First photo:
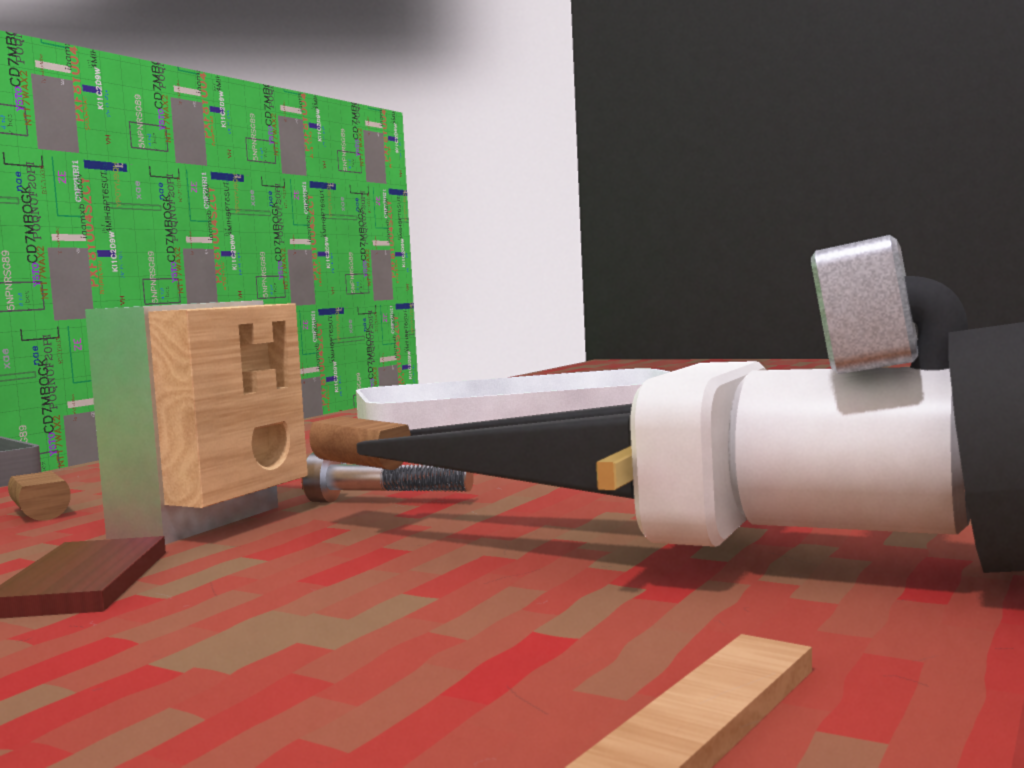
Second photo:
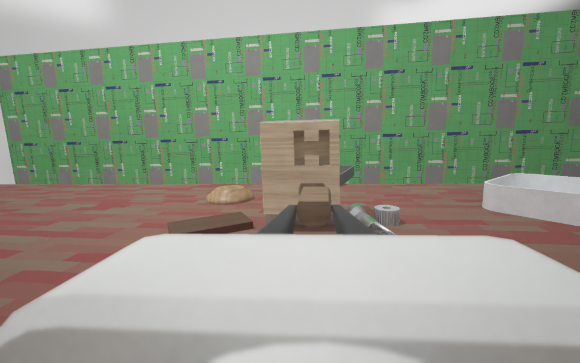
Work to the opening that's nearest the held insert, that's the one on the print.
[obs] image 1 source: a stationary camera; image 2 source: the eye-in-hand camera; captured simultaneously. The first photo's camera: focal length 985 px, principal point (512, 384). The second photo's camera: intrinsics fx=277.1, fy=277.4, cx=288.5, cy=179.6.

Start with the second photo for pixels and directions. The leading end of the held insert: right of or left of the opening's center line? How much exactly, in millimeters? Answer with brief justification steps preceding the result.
Tip at (316, 194), opening at (312, 191)
Gap along the axis ≈ 27.2 mm
Pushed straight in, it lands at (315, 187)
Its miss has a component of 3.2 px right
Scale that way ≈ 1.24 px/mm
Offset = 3.2 / 1.24 = 2.6 mm
So: Right, 2.6 mm
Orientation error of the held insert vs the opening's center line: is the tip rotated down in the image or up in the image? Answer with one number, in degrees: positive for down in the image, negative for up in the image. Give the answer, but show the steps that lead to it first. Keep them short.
Tip at (316, 194)
30 mm back along its center line: (314, 208)
If it were straight, that would be at (316, 205)
The difference has a component of 3.4 px down in the image
At about 1.6 px/mm, that's 3.4 / 1.6 = 2.1 mm
Its tail end leans asin(2.1 / 30) = 4° that way, so its tip points up in the image
So: -4
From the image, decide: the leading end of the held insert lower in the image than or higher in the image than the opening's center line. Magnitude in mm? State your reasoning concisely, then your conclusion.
Tip at (316, 194), opening at (312, 191)
Gap along the axis ≈ 27.2 mm
Pushed straight in, it lands at (315, 187)
Its miss has a component of 4.3 px up in the image
Scale that way ≈ 1.21 px/mm
Offset = 4.3 / 1.21 = 3.6 mm
So: Higher, 3.6 mm
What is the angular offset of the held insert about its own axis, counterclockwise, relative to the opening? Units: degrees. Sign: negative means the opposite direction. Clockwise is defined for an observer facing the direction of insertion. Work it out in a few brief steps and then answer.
Across its tip, its midline runs from (301, 194) to (330, 195)
Matched to the opening, that would run from (301, 194) to (330, 195)
So it's rolled about 0°
So: 0
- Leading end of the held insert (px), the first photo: (327, 433)
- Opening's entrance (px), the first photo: (271, 441)
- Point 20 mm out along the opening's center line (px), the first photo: (309, 442)
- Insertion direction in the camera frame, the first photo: [-0.89, 0.00, 0.46]
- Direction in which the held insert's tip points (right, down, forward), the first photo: [-0.86, -0.08, 0.50]
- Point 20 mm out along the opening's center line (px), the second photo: (312, 197)
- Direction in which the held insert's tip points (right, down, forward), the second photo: [0.13, -0.23, 0.96]
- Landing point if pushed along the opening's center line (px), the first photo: (275, 432)
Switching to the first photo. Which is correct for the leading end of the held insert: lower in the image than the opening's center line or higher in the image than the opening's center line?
Higher
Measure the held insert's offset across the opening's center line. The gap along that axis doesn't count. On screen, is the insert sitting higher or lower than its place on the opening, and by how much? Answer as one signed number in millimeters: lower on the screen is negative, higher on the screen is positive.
+3.9 mm
